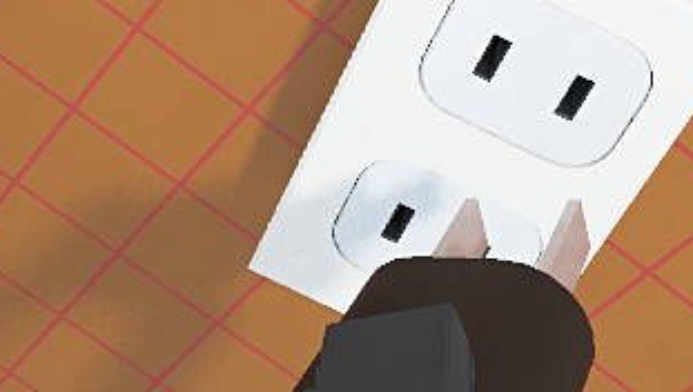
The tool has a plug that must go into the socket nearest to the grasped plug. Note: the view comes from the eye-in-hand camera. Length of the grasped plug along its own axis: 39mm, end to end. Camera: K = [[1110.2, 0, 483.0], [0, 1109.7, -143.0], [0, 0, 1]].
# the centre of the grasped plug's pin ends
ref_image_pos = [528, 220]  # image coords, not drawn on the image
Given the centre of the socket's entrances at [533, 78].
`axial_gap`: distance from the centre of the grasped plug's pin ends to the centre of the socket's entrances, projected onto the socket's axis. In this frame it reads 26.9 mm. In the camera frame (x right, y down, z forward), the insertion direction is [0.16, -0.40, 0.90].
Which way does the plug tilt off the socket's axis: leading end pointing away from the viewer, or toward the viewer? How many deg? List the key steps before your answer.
Leading end at [528, 220]
10 mm back along its center line: [501, 274]
If it were straight, that would be at [516, 285]
The difference has a component of 5.1 px toward the viewer
At about 6.92 px/mm, that's 5.1 / 6.92 = 0.7 mm
Its rear end leans asin(0.7 / 10) = 4° that way, so its leading end points away from the viewer
Final answer: away, 4°
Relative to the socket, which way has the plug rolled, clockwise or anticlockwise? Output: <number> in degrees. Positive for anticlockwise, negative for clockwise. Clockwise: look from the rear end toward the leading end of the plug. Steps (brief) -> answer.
Across its leading end, its midline runs from [472, 219] to [586, 221]
Matched to the socket, that would run from [476, 186] to [581, 255]
So it's rolled about 39° anticlockwise
Final answer: 39
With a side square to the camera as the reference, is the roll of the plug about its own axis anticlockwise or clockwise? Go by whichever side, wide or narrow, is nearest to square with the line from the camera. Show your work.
Across its leading end, its midline runs from [472, 219] to [586, 221]
Square to the camera, that would run from [475, 190] to [583, 252]
So it's rolled about 34° anticlockwise
Final answer: anticlockwise
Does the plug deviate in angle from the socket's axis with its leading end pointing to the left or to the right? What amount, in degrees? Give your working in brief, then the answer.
Leading end at [528, 220]
10 mm back along its center line: [501, 274]
If it were straight, that would be at [516, 285]
The difference has a component of 17.6 px to the left
At about 9.29 px/mm, that's 17.6 / 9.29 = 1.9 mm
Its rear end leans asin(1.9 / 10) = 11° that way, so its leading end points to the right
Final answer: right, 11°
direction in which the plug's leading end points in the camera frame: [0.33, -0.29, 0.90]
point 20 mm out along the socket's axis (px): [513, 173]
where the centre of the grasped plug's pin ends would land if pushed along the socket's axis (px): [553, 85]
